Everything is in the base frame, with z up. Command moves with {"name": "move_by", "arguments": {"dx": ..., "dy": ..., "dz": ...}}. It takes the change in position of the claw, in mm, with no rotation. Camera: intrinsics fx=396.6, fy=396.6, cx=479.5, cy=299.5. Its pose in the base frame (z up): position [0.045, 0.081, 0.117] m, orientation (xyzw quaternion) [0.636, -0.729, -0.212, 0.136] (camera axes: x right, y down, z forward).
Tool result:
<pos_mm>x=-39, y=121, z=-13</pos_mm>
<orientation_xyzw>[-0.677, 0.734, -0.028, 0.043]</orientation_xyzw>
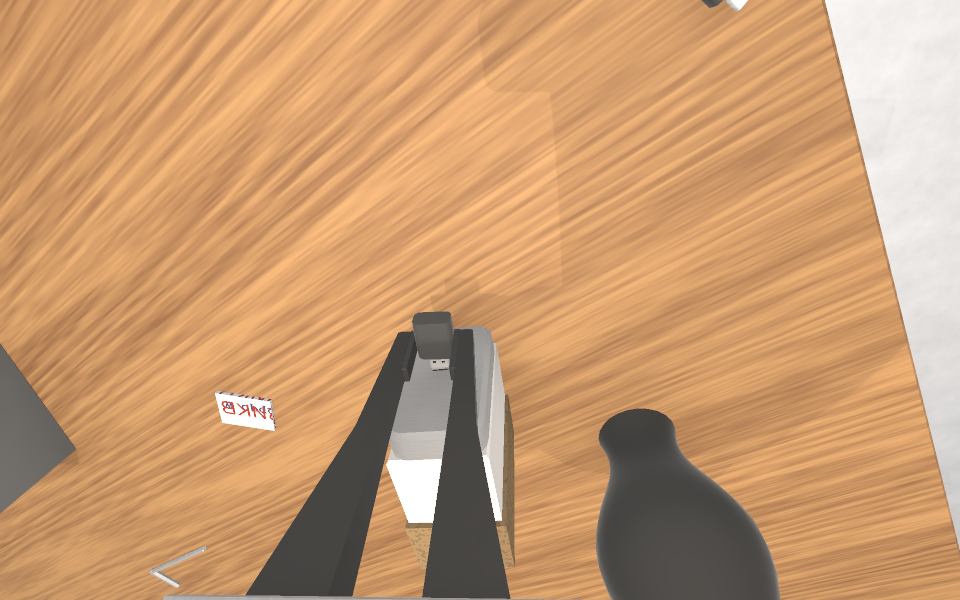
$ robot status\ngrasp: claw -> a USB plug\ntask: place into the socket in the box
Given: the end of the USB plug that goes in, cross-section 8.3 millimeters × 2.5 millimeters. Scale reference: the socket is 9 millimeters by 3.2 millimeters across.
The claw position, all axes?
x=-39, y=121, z=-13
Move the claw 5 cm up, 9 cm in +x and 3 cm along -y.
{"name": "move_by", "arguments": {"dx": 90, "dy": -30, "dz": 50}}
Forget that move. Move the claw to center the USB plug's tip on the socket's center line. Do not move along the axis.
{"name": "move_by", "arguments": {"dx": 0, "dy": 1, "dz": -1}}
